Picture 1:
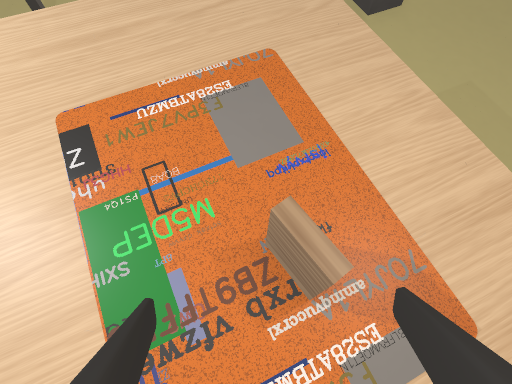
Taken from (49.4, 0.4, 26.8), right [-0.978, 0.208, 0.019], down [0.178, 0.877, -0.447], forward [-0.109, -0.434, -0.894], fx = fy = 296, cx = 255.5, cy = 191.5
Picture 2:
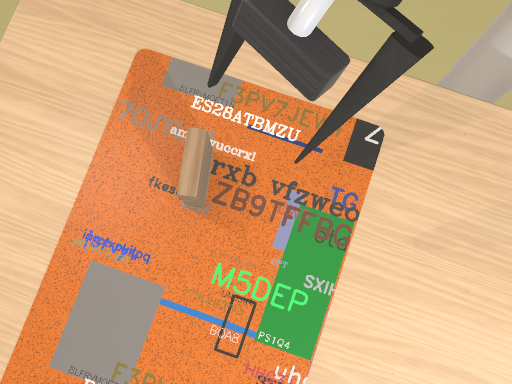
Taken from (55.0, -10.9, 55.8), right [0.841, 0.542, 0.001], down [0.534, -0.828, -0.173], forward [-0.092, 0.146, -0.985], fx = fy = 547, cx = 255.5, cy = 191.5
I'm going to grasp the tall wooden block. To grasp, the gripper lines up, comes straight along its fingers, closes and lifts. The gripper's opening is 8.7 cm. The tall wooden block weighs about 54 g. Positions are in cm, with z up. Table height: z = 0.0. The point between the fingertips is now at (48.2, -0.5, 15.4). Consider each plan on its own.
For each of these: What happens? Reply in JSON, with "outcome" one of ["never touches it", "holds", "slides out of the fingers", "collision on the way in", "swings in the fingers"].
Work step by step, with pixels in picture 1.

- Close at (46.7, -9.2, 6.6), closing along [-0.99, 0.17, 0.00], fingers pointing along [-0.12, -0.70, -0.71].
Open fingertips: (201, 195) and (315, 192)
Their height above the table: 6.6 cm
Way in: clear.
The fingers overlap it by 3.0 cm from their tips.
They meet a corner or a slope.
That's too steep for friction to hold.
Answer: {"outcome": "slides out of the fingers"}

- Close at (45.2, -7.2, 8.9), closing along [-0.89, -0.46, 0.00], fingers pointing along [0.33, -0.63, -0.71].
Open fingertips: (237, 240) and (333, 165)
Their height above the table: 8.9 cm
Way in: clear.
Between the pads: nothing. They close 0.2 cm short of it.
Answer: {"outcome": "never touches it"}

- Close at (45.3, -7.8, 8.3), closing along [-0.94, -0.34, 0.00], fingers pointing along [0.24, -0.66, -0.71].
Open fingertips: (229, 227) and (333, 168)
Their height above the table: 8.3 cm
Way in: clear.
The fingers overlap it by 0.5 cm from their tips.
Width at the pads: 1.7 cm
Once gripped, the pads press on it about 5° from head-on.
Weight: about 54 g
Center of mass: (300, 253)
The pads can hold that.
Answer: {"outcome": "holds"}

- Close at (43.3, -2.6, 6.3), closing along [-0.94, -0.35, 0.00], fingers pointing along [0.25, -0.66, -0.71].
Open fingertips: (275, 306) and (374, 238)
Their height above the table: 6.3 cm
Way in: clear.
The fingers overlap it by 1.9 cm from their tips.
Width at the pads: 1.8 cm
Once gripped, the pads press on it head-on.
Weight: about 54 g
Center of mass: (300, 253)
The pads can hold that.
Answer: {"outcome": "holds"}

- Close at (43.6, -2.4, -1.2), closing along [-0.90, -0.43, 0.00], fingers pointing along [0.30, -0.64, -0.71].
Open fingertips: (269, 322) and (340, 262)
Their height above the table: -1.2 cm
Way in: a finger hits the table at (361, 276).
Answer: {"outcome": "collision on the way in"}

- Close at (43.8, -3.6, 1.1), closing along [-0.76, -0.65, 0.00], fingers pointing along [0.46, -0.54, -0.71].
Open fingertips: (274, 317) and (330, 235)
Their height above the table: 1.1 cm
Way in: clear.
The fingers overlap it by 3.5 cm from their tips.
Width at the pads: 2.2 cm
Once gripped, the pads press on it head-on.
Weight: about 54 g
Center of mass: (300, 253)
The pads can hold that.
Answer: {"outcome": "holds"}
